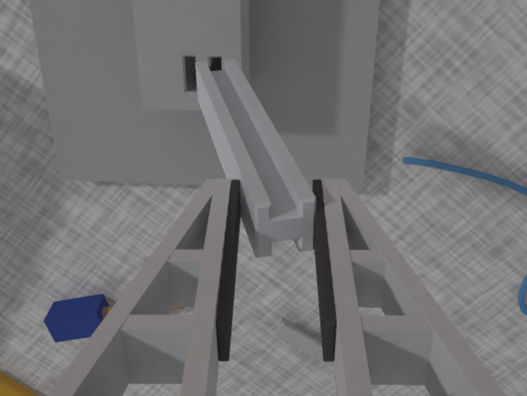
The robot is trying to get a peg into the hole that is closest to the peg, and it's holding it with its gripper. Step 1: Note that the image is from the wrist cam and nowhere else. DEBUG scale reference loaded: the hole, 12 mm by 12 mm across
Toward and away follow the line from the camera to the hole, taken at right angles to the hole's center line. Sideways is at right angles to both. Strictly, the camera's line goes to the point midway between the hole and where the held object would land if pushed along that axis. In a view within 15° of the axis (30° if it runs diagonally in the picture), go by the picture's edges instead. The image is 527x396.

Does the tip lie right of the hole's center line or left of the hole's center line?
right
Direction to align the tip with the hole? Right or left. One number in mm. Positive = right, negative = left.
-4
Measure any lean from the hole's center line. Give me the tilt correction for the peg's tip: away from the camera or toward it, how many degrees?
Toward the camera, 8°
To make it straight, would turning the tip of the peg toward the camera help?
Yes
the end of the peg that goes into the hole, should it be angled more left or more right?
right
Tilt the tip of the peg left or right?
Right
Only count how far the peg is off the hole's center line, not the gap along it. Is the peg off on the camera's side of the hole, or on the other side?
the camera's side
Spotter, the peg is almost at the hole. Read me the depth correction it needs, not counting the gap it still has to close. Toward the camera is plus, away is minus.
-9 mm
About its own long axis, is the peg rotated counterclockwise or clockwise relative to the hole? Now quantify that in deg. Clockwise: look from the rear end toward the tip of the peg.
1° counterclockwise
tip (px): (215, 79)
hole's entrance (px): (203, 75)
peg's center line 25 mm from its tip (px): (230, 110)
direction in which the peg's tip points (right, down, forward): [-0.22, -0.48, 0.85]
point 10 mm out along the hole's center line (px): (198, 86)
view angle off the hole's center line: 22°
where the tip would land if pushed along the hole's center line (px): (224, 54)
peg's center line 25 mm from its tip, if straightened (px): (203, 113)
